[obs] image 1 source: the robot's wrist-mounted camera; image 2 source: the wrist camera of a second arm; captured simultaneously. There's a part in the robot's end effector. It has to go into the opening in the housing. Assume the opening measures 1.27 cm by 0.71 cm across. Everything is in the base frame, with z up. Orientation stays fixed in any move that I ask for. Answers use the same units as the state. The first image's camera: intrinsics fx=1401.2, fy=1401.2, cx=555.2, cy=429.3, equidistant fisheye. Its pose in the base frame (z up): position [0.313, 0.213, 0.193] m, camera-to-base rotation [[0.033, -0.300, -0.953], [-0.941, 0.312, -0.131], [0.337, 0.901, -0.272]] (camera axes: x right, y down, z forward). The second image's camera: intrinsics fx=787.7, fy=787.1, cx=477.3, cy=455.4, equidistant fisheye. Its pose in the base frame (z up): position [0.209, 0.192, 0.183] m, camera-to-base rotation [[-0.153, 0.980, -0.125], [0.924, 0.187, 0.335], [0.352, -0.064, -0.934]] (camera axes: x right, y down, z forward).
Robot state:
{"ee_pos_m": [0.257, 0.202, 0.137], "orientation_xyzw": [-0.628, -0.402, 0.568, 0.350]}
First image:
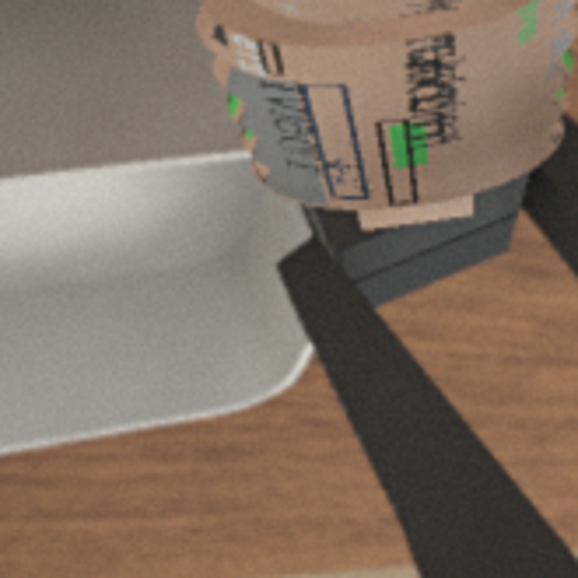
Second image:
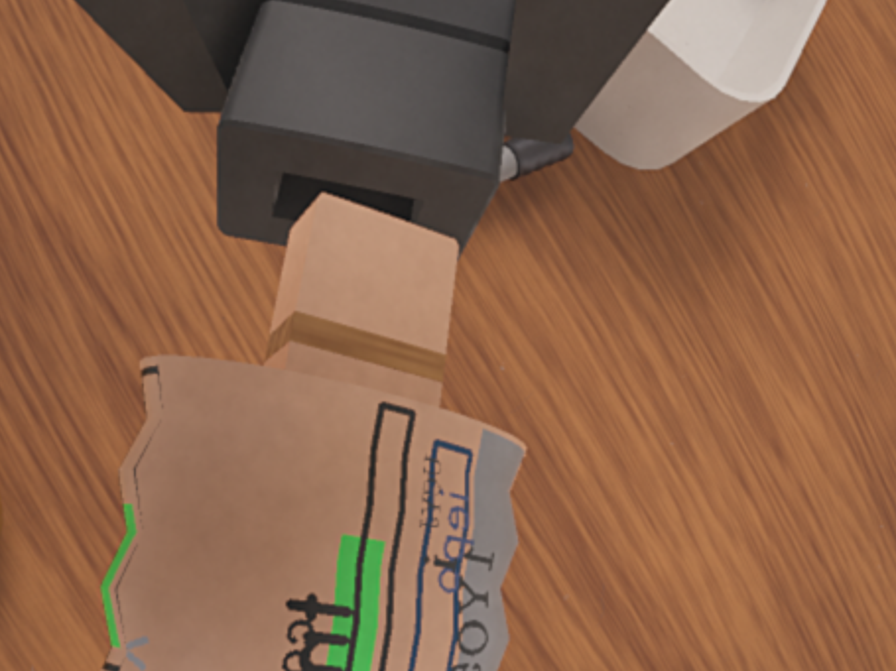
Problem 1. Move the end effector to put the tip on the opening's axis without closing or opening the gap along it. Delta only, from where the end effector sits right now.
[0.002, -0.001, -0.009]
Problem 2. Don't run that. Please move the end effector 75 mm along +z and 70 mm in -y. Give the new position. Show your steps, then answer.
Now at [0.257, 0.202, 0.137]
Move by [0.000, -0.070, 0.075]
x: 0.257 + 0.000 = 0.257
y: 0.202 - 0.070 = 0.132
z: 0.137 + 0.075 = 0.212
Final answer: [0.257, 0.132, 0.212]
